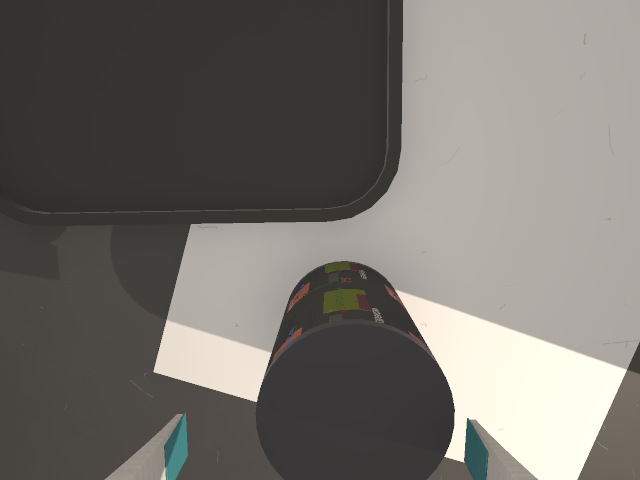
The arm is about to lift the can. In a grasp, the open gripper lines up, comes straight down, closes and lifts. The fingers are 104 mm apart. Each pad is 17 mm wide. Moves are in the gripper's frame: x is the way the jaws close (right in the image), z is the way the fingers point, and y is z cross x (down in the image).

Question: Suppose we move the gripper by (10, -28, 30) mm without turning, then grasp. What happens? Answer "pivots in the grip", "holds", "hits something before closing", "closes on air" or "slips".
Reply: holds

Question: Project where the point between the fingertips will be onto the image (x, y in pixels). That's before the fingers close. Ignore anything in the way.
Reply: (348, 334)

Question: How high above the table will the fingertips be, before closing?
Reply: 81 mm

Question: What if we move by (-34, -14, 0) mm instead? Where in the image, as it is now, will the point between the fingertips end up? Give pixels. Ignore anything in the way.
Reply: (234, 401)

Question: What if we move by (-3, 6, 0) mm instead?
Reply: (318, 450)

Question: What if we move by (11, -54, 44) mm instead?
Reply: (351, 268)

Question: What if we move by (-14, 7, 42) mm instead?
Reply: (296, 394)

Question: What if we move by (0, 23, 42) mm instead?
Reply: (325, 424)

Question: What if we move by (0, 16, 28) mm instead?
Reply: (325, 430)

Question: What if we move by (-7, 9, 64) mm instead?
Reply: (312, 375)
